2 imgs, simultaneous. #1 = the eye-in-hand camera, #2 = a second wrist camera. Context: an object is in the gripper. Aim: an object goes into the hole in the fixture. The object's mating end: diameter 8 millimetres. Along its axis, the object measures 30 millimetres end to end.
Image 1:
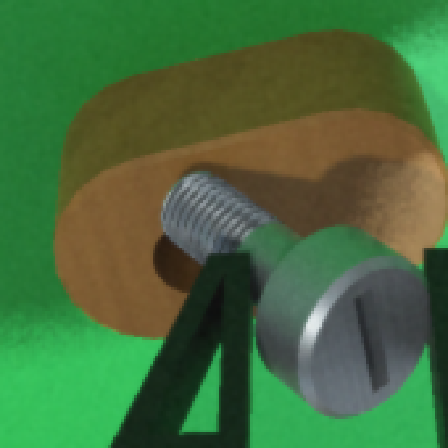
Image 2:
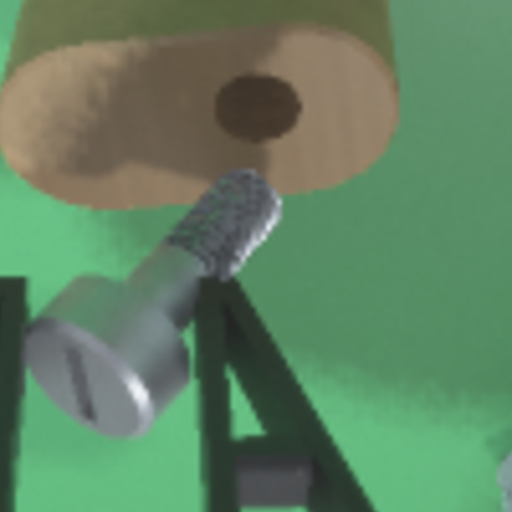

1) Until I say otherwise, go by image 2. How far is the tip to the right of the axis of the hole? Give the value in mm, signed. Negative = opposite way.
-0.4
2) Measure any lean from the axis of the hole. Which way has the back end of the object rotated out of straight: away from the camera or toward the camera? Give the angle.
Away from the camera, 2°
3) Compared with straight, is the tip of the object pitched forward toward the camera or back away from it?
The tip is pitched forward toward the camera.
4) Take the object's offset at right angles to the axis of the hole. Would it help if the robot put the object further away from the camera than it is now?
No
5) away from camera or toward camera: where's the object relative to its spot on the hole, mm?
away from camera, 8.8 mm
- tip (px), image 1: (191, 206)
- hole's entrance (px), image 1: (195, 256)
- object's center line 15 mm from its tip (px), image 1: (275, 268)
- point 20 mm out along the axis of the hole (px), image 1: (202, 382)
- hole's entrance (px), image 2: (257, 108)
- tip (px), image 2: (252, 196)
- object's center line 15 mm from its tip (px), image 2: (171, 286)
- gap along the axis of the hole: 3.8 mm
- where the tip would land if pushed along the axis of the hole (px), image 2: (252, 172)
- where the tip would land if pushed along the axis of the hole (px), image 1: (190, 185)
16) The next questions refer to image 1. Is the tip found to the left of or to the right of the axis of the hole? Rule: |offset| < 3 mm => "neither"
neither
